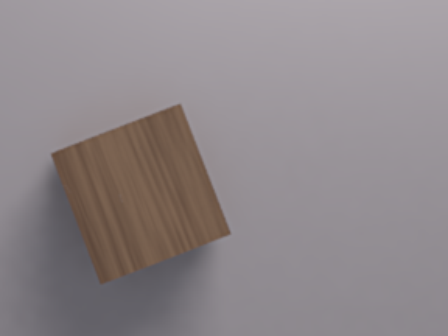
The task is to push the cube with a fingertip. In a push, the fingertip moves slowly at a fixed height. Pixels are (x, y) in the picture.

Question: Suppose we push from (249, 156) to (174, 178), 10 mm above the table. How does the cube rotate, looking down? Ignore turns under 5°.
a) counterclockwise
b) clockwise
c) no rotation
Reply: c
